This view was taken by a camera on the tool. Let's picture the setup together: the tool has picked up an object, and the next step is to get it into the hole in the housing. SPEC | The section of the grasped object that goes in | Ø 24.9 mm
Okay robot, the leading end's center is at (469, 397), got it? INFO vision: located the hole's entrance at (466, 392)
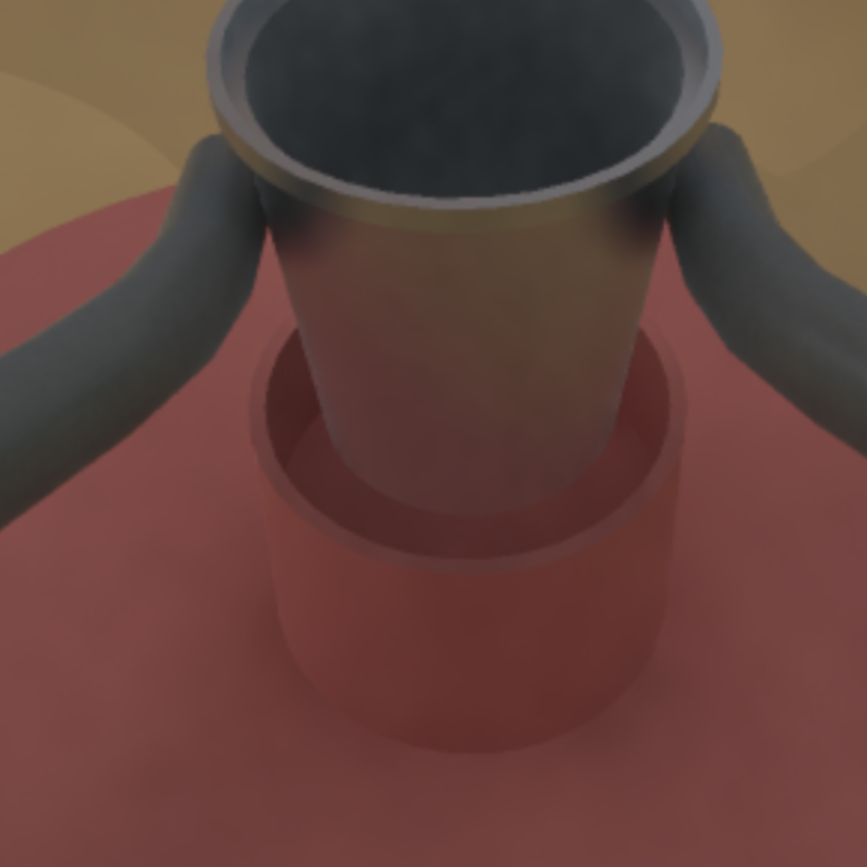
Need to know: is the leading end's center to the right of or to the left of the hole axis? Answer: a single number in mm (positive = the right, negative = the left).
0.3
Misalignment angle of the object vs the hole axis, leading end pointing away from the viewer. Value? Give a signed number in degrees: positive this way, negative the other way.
0
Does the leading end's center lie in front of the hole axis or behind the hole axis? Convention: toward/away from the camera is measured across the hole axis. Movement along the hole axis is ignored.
in front
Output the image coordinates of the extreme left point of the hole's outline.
(266, 396)
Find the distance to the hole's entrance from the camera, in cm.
15.2 cm
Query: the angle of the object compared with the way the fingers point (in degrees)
74
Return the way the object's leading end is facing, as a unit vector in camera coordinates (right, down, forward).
[0.03, 0.76, 0.65]
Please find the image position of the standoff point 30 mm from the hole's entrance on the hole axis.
(461, 146)
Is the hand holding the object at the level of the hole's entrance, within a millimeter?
no
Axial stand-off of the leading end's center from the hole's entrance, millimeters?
10.8 mm
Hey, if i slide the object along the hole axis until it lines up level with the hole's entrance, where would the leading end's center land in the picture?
(471, 478)
